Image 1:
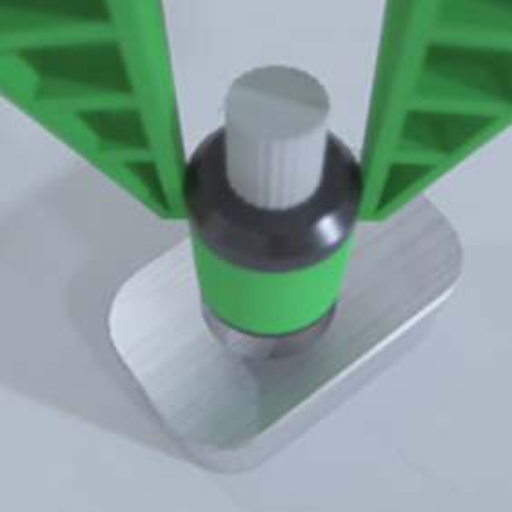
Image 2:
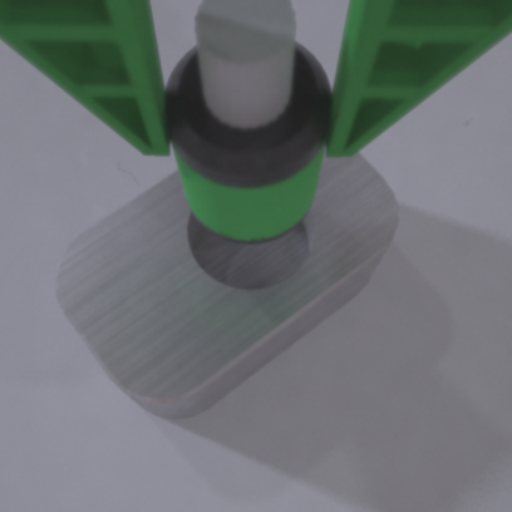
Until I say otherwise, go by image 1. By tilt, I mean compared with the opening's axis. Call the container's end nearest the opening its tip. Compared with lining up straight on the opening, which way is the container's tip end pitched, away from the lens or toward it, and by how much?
Toward the lens, 2°

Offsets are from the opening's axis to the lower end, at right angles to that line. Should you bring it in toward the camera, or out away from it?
Out away from it
